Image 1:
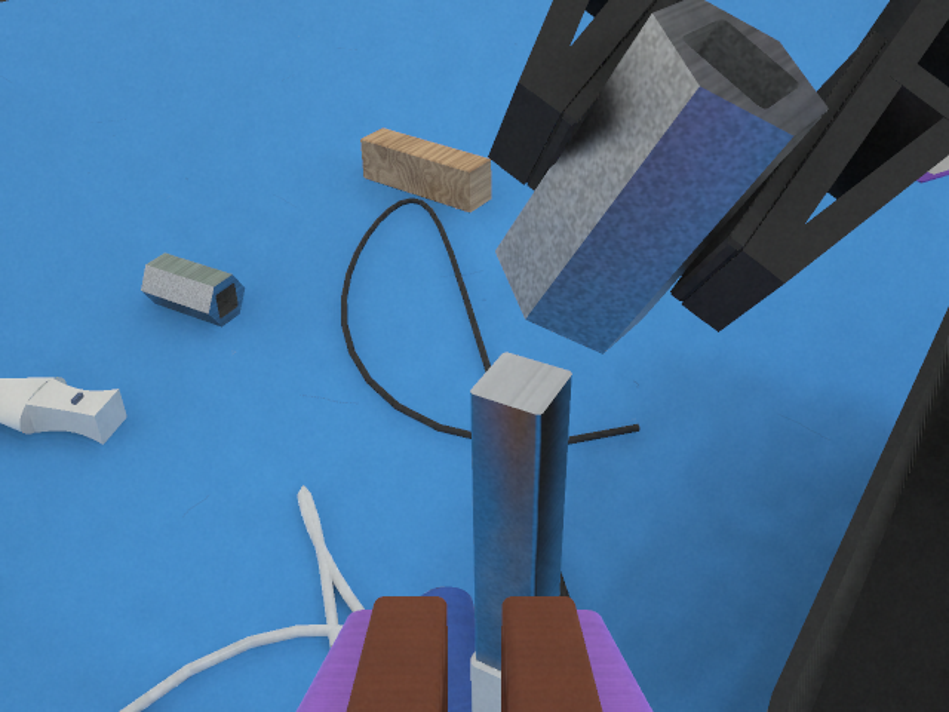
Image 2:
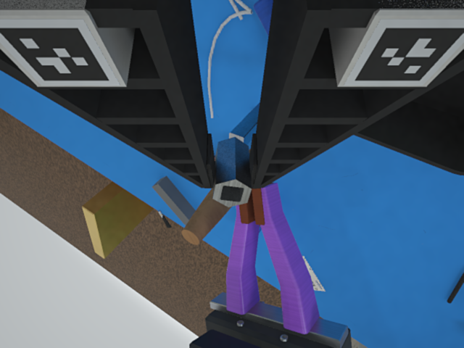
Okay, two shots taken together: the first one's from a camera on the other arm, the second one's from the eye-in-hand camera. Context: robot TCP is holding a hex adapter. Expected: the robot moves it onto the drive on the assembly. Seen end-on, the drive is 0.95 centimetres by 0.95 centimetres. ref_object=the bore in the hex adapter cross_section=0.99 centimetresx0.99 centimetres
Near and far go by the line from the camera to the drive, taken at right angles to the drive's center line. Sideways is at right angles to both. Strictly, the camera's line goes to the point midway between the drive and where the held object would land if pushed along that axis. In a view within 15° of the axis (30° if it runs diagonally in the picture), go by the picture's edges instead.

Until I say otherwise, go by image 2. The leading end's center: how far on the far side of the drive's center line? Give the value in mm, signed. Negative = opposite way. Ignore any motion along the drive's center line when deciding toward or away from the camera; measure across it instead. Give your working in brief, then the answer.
Image 2: leading end at (231, 150), drive at (236, 141)
Image 1: leading end at (568, 287), drive at (521, 382)
Let g be the gap along the axis, d the offset away from image 2's camera, and s the offset to the right in image 2
s ≈ 1.6 mm
In image 2 it looks 5.1 mm out along the axis: 0.7 g + 0.71 d = 5.1
In image 1 it looks 10.9 mm out along the axis: 0.79 g - 0.35 d - 0.5 s = 10.9
Solving: g = 12.5 mm, d = -5.2 mm
=> -5.2

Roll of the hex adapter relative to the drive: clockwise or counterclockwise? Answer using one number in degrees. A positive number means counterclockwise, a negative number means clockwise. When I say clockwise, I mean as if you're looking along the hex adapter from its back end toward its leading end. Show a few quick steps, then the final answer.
Across its leading end, its midline runs from (216, 148) to (246, 152)
Matched to the drive, that would run from (216, 150) to (247, 151)
So it's rolled about 8° clockwise
=> -8

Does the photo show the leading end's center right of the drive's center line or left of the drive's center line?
right

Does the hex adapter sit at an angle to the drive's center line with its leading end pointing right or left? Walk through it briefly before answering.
Leading end at (231, 150)
30 mm back along its center line: (231, 190)
If it were straight, that would be at (201, 184)
The difference has a component of 26.2 px right
At about 2.11 px/mm, that's 26.2 / 2.11 = 12.4 mm
Its back end leans asin(12.4 / 30) = 24° that way, so its leading end points left
=> left
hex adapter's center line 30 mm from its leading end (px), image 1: (727, 81)
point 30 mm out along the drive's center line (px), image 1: (526, 148)
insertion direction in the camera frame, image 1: [0.01, 0.81, 0.59]
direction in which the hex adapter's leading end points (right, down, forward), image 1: [-0.42, 0.58, 0.69]
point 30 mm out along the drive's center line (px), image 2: (208, 171)
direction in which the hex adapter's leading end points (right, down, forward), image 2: [0.00, -0.68, 0.73]
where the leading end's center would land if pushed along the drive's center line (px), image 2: (242, 138)
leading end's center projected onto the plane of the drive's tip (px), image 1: (564, 374)
